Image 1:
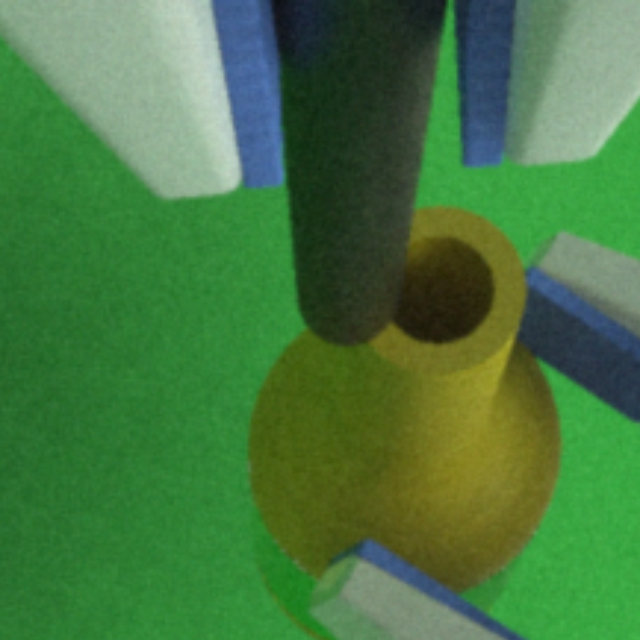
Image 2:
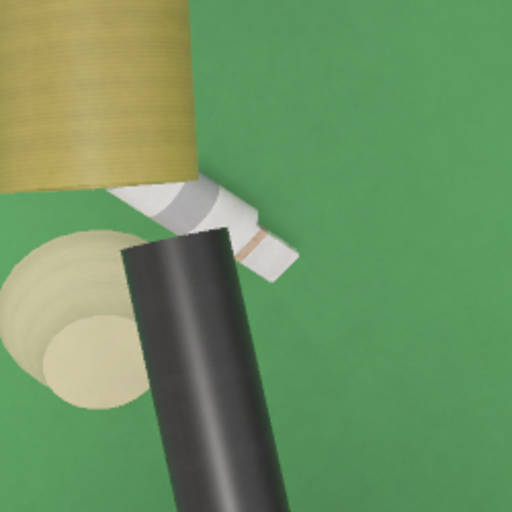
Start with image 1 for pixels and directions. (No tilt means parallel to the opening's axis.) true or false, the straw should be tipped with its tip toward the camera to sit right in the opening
true

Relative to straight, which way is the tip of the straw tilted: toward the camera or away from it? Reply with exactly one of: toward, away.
away

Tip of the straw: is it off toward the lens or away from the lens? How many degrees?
Away from the lens, 9°

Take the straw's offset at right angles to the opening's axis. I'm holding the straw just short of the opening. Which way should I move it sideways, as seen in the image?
Right.

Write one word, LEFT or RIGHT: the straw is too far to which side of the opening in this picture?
LEFT

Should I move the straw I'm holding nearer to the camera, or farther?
I should move it farther.

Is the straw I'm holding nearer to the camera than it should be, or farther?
It's nearer than it should be.

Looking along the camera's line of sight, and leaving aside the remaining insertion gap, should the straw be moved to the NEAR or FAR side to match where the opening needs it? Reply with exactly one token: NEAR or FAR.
FAR
